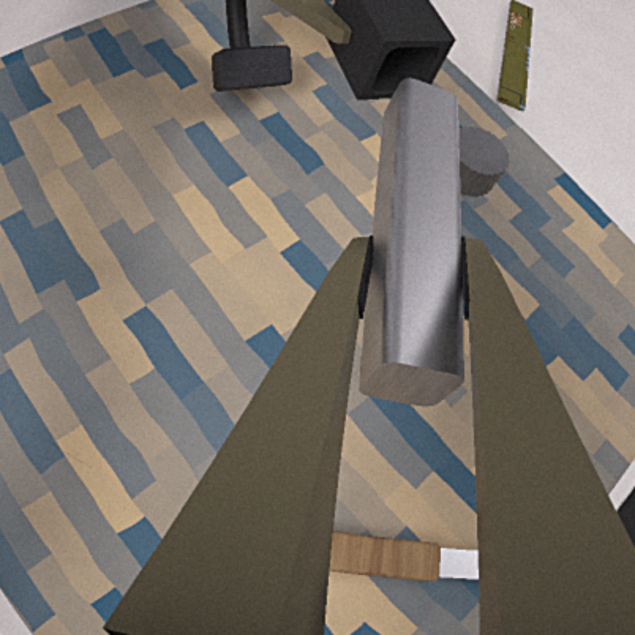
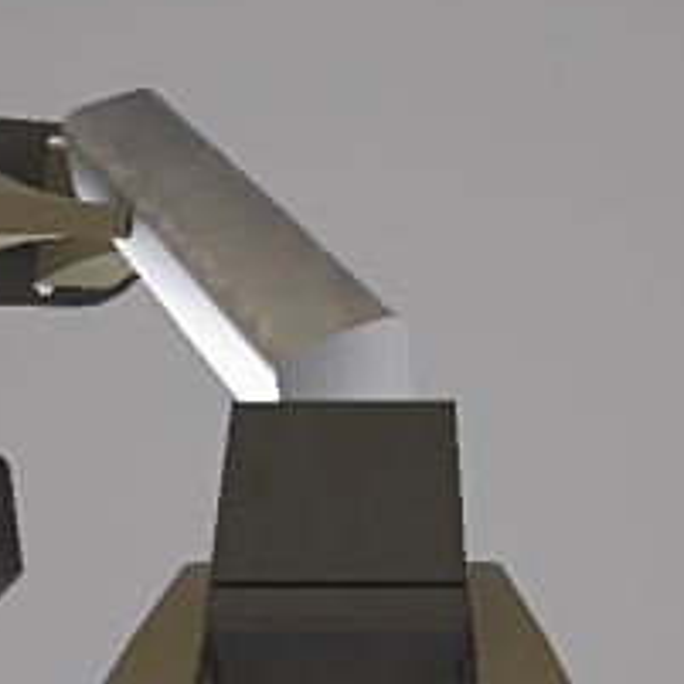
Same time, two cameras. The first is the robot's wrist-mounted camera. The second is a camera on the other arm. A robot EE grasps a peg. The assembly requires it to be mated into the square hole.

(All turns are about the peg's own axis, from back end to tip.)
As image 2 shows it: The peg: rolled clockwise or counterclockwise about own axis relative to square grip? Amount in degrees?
Counterclockwise, 25°
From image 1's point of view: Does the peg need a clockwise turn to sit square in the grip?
No
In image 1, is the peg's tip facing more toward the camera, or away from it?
Away
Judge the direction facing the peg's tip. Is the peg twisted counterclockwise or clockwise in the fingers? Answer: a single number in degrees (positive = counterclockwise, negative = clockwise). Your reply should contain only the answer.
25
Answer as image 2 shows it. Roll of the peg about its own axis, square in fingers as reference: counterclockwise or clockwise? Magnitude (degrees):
Counterclockwise, 25°
